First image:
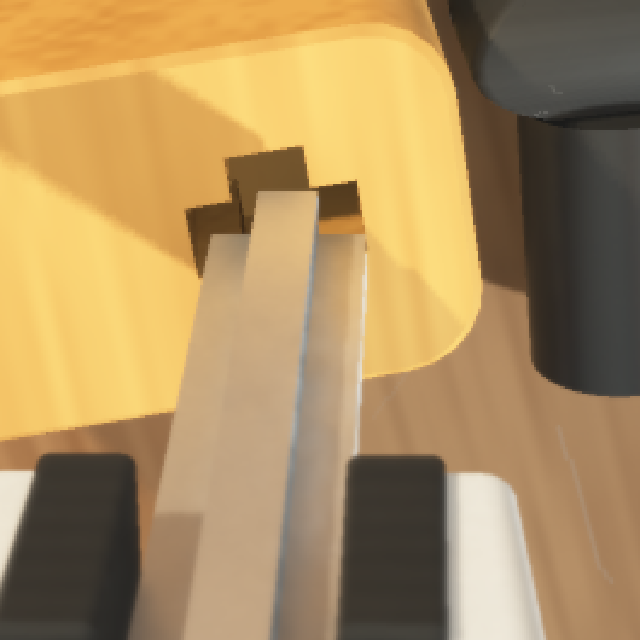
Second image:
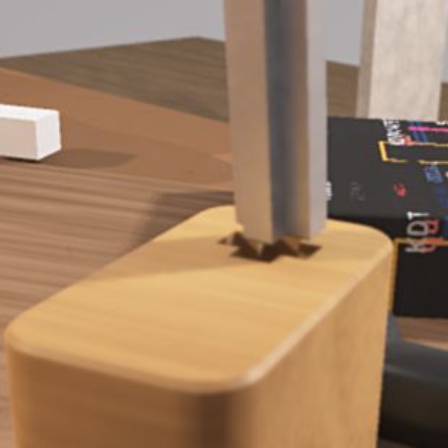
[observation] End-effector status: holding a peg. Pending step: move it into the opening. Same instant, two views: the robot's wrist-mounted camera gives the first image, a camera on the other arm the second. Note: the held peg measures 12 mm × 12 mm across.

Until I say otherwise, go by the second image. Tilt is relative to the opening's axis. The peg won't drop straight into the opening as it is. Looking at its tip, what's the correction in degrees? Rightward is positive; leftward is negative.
-3.6°
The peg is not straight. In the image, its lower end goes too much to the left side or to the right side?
right
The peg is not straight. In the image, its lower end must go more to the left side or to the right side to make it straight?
left
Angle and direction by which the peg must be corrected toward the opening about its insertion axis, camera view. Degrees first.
7.7° counterclockwise
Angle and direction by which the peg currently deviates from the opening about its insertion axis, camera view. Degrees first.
7.7° clockwise
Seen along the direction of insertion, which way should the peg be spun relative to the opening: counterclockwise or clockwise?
It should be spun counterclockwise.
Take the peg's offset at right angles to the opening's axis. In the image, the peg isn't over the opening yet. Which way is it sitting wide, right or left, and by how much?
Right, 1 mm
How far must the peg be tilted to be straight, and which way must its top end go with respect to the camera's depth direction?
5.5 degrees, top end away from the camera
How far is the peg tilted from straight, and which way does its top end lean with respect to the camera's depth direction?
5.5 degrees, top end toward the camera
